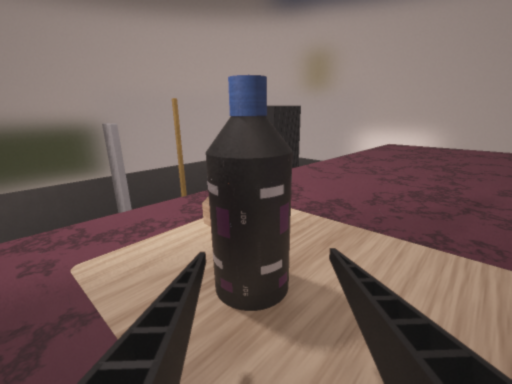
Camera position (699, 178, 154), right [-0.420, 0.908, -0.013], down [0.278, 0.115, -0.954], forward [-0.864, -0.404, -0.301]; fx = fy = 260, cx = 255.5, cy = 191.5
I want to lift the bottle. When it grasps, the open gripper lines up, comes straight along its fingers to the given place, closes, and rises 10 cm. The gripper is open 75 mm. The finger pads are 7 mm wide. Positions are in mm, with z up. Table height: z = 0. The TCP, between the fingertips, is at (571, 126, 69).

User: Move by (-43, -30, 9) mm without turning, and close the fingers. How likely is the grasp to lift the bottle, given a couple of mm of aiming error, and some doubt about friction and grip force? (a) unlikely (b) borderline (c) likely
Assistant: b
